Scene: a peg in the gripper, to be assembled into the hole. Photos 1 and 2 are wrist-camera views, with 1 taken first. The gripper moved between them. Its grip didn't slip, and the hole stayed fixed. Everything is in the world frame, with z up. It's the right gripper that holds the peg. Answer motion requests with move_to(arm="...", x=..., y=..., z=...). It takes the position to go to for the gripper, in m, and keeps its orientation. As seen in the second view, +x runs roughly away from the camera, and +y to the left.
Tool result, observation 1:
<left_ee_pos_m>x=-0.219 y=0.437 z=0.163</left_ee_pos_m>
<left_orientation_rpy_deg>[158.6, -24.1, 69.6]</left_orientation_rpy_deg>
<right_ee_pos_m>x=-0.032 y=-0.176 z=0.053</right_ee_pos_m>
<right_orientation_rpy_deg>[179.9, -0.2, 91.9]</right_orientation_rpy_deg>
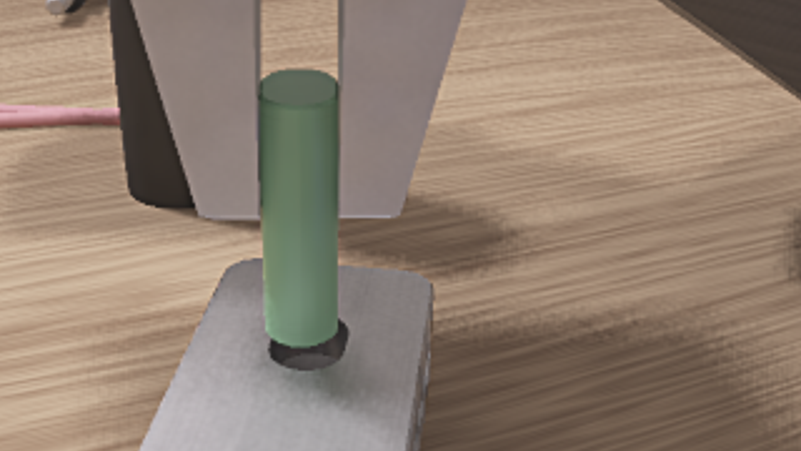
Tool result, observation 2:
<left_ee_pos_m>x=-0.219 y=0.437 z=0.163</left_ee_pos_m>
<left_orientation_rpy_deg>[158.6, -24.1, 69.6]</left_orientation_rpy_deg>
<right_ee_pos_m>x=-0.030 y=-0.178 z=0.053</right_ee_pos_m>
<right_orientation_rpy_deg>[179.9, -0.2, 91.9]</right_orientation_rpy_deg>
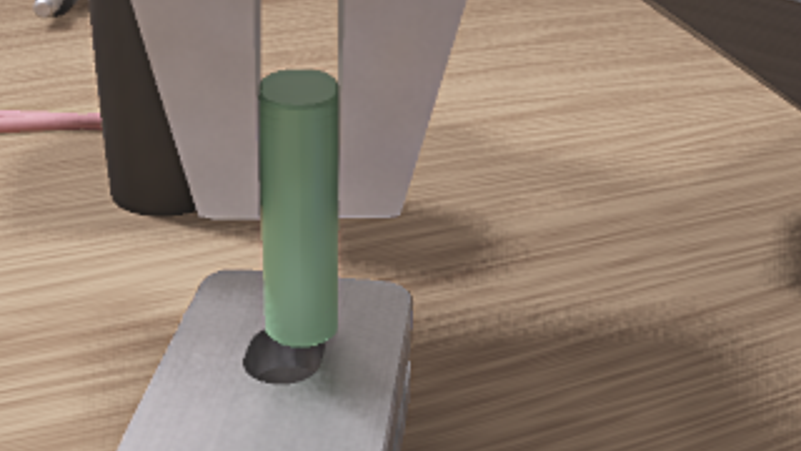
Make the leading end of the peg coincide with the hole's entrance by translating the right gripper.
move_to(arm="right", x=-0.034, y=-0.176, z=0.051)
